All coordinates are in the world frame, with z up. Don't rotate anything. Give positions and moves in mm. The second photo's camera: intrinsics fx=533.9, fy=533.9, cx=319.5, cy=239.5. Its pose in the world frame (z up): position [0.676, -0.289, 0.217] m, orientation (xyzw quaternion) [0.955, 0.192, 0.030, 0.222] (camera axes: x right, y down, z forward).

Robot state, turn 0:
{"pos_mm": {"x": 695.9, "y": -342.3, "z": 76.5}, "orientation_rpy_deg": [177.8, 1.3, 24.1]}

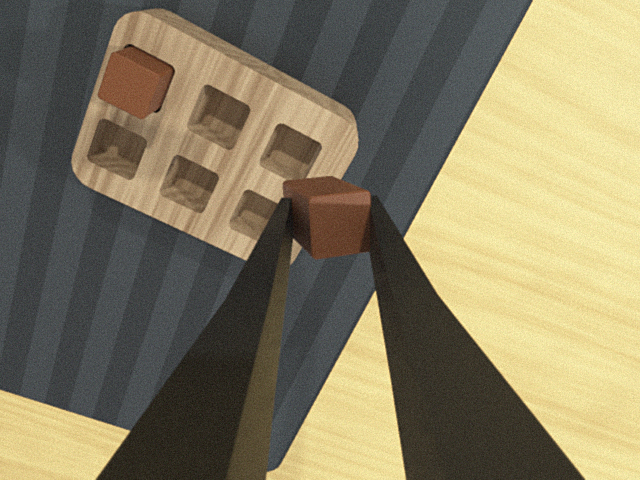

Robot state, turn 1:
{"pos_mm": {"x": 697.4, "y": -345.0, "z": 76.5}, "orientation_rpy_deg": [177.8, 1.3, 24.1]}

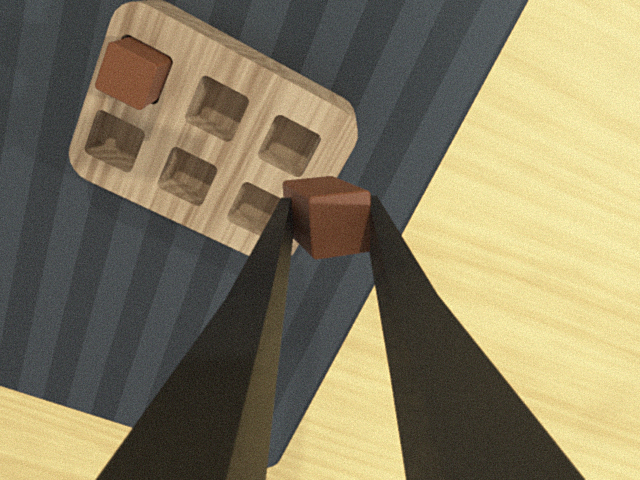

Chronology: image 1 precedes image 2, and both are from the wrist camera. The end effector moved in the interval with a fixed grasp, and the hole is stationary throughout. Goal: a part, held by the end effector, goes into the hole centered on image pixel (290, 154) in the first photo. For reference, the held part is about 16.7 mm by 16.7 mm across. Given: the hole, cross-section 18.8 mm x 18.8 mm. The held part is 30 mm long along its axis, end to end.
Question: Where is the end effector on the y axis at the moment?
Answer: -345.0
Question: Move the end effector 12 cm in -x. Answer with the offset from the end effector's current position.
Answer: {"x": -120.0, "y": 0.0, "z": 0.0}
